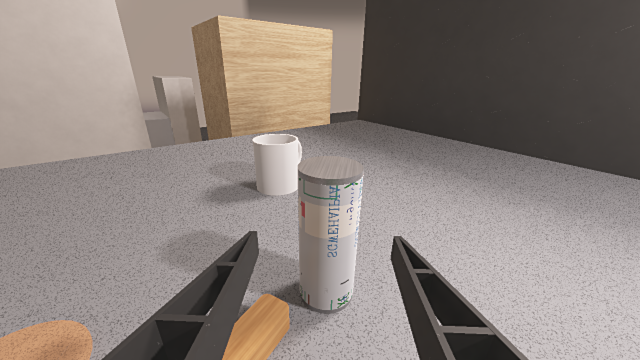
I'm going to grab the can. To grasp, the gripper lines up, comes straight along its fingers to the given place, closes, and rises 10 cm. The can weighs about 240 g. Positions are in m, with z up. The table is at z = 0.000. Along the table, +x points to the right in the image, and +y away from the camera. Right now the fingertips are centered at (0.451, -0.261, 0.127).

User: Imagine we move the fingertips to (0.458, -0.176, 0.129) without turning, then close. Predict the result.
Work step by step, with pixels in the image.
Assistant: Open fingertips: (290, 174) and (373, 176)
Their height above the table: 0.129 m
Way in: clear.
The fingers overlap it by 0.020 m from their tips.
Width at the pads: 0.050 m
Once gripped, the pads press on it about 15° from head-on.
Weight: about 240 g
Center of mass: (328, 235)
The pads can hold that.
Answer: It's held firmly, and lifts cleanly.

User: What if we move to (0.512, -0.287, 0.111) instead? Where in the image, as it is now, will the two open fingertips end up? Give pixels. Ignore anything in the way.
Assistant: (393, 314) and (551, 321)

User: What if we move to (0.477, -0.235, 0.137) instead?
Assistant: (313, 201) and (428, 204)
